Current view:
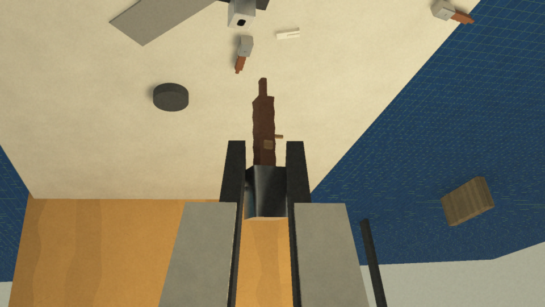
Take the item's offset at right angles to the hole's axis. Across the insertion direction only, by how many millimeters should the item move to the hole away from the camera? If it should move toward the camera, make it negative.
-6.3 mm
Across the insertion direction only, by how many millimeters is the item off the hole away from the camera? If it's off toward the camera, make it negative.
+6.3 mm
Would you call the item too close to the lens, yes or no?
No
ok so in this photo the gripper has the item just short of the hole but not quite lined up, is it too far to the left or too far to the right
too far to the right
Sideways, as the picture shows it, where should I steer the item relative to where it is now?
Further left
